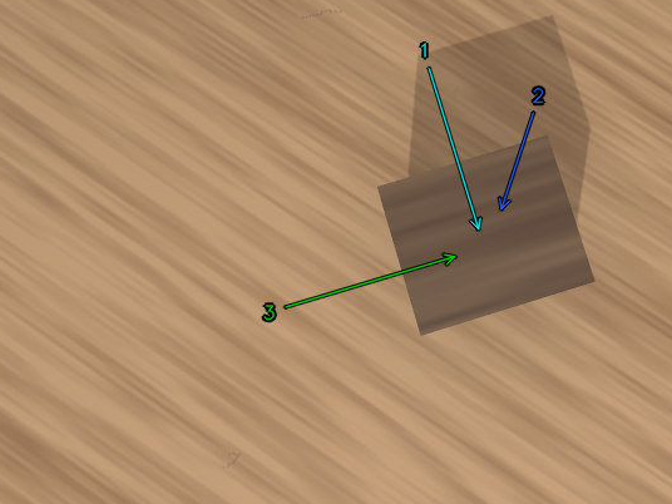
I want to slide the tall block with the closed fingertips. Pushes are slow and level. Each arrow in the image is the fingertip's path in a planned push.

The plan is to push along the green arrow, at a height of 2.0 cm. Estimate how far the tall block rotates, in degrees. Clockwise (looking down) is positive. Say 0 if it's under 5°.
0
